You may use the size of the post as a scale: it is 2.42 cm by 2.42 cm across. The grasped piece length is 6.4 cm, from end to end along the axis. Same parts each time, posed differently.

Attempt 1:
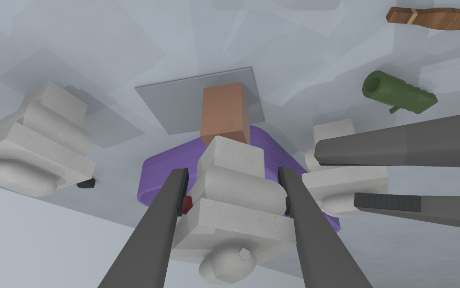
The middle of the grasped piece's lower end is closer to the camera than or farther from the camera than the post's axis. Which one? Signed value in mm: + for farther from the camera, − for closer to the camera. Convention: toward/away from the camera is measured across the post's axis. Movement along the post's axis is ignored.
-4.0

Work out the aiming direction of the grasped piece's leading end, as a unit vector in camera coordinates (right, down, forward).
[0.03, -0.80, 0.59]

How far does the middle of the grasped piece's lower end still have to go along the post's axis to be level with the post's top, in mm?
9.7 mm

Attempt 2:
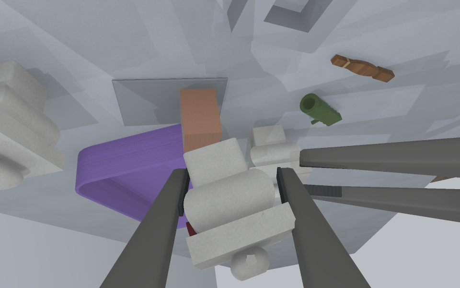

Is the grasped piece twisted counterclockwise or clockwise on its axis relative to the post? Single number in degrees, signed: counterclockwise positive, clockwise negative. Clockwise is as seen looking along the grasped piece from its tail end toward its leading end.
+9

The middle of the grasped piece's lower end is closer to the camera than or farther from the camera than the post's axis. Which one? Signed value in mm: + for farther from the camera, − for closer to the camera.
-29.6

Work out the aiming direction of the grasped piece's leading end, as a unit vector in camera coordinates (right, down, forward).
[-0.33, -0.86, 0.40]

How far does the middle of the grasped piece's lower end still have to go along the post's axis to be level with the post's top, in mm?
24.8 mm

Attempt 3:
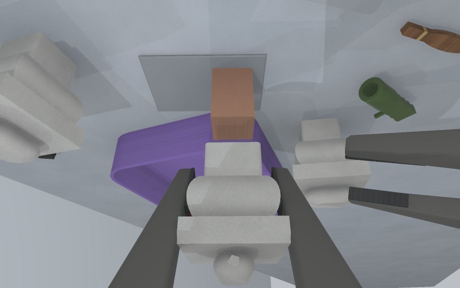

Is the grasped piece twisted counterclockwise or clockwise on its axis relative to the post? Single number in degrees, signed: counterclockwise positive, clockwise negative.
0

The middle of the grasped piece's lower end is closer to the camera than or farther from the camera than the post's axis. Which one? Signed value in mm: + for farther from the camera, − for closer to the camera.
0.0

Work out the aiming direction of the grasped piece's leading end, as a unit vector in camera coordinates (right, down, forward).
[0.00, -0.86, 0.50]

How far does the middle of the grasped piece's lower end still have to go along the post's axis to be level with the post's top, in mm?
17.2 mm

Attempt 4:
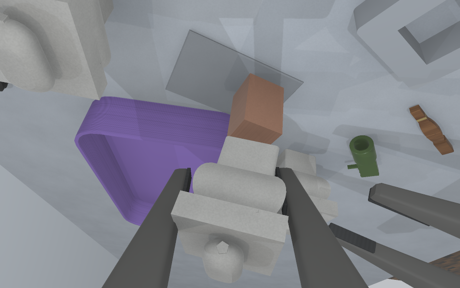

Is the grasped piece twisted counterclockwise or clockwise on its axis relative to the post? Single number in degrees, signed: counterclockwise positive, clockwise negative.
+25

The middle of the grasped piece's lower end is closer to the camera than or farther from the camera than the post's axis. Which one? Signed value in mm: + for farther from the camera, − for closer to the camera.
-1.9

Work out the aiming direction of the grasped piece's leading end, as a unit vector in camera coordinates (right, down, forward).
[0.25, -0.77, 0.58]

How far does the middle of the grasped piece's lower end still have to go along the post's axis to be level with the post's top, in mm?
14.1 mm

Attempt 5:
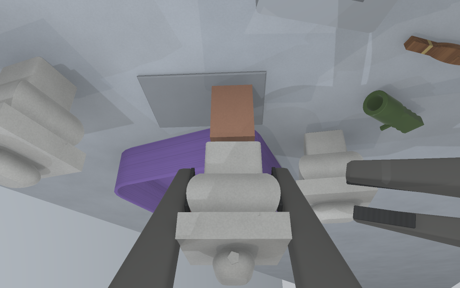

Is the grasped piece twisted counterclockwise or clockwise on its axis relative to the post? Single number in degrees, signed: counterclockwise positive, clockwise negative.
-2

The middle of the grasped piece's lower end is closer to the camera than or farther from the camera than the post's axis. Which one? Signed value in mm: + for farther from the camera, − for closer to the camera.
-2.7

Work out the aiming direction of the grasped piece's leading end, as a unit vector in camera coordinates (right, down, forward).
[0.00, -0.84, 0.54]

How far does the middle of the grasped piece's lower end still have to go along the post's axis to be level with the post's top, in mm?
6.3 mm

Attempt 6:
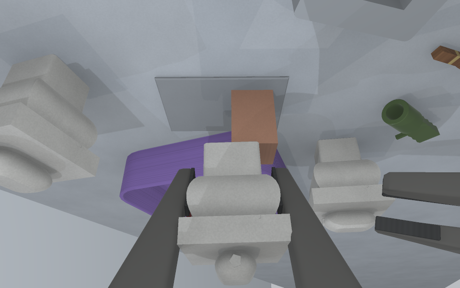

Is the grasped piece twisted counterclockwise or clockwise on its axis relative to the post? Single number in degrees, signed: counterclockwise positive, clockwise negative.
0

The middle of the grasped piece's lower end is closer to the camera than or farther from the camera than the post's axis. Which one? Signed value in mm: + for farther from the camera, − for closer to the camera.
-1.0

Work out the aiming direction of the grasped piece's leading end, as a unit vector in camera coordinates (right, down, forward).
[-0.03, -0.86, 0.51]

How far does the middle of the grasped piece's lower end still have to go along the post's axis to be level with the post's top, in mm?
0.5 mm
